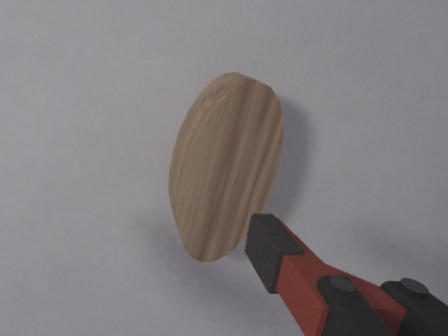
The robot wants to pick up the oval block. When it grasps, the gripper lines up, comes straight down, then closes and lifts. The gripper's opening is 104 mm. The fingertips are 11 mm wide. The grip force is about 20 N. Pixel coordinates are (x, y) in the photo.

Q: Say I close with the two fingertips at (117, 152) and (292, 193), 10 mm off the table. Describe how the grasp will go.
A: It's held firmly, and lifts cleanly.
